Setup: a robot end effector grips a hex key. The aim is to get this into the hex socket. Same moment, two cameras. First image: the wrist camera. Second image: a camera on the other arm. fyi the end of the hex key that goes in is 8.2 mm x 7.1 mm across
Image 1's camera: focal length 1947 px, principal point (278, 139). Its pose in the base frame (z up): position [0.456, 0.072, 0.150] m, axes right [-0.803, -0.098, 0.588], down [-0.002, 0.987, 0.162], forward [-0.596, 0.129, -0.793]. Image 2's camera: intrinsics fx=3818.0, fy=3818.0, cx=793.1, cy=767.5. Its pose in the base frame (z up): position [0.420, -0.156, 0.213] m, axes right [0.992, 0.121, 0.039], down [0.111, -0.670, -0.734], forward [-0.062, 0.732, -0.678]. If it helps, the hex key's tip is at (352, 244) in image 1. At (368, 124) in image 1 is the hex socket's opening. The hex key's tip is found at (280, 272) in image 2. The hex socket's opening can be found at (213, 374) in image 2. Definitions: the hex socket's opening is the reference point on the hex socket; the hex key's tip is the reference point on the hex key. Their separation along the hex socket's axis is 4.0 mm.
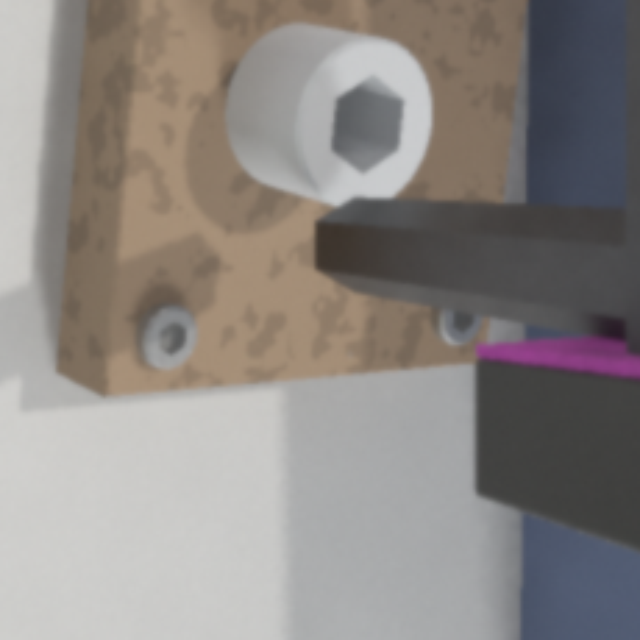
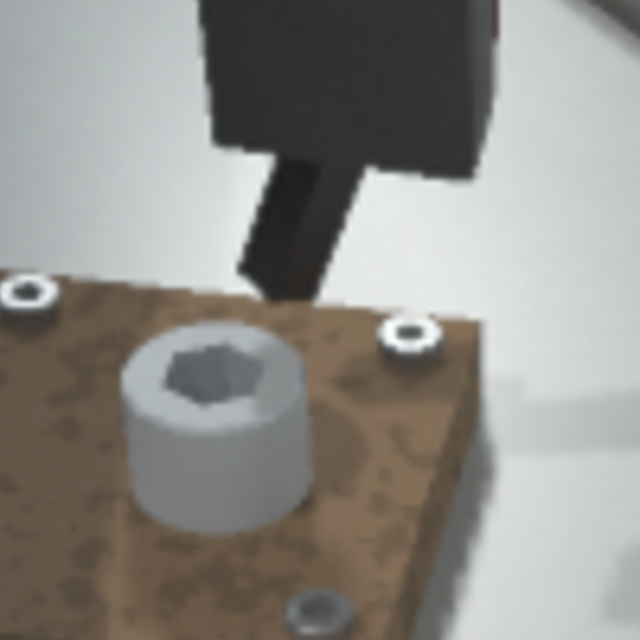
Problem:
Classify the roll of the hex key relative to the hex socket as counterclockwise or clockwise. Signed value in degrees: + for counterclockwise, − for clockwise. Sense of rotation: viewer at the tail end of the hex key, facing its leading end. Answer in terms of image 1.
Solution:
1
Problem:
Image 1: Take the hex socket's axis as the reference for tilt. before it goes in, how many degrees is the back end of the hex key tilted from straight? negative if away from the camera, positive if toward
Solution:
+21°
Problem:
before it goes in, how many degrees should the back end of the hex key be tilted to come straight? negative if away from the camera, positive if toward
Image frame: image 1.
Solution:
-21°
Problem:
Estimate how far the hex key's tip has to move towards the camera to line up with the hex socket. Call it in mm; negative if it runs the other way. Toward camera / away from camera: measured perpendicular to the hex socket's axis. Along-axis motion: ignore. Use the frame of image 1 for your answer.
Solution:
-1.3
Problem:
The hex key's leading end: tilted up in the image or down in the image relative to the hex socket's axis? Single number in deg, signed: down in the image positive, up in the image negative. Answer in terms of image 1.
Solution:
5
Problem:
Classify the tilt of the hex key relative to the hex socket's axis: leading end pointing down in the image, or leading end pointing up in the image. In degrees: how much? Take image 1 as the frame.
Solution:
5° down
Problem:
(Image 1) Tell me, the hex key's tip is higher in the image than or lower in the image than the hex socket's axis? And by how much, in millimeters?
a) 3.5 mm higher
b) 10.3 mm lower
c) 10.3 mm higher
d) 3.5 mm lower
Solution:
b
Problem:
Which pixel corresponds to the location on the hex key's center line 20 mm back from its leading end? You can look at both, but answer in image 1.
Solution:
(442, 254)
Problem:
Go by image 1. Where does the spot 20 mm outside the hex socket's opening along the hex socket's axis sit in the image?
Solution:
(525, 164)
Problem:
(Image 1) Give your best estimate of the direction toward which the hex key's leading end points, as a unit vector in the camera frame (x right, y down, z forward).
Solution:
[-0.30, 0.01, 0.95]
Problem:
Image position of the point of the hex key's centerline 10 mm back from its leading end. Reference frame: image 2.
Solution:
(308, 194)
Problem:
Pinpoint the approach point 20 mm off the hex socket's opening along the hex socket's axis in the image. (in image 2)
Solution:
(197, 172)
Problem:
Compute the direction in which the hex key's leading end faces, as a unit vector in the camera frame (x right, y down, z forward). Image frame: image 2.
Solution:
[-0.34, 0.54, 0.77]
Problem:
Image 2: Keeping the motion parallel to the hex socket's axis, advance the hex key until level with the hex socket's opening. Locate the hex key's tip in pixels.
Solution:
(282, 310)
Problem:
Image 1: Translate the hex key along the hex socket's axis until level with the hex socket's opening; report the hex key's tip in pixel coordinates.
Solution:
(323, 235)
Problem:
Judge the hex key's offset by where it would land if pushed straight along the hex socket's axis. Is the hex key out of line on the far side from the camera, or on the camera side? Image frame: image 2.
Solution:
On the far side from the camera, 8.4 mm.
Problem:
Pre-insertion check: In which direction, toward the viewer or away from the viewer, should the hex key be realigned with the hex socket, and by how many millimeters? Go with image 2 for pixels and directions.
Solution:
Toward the viewer, 8.4 mm
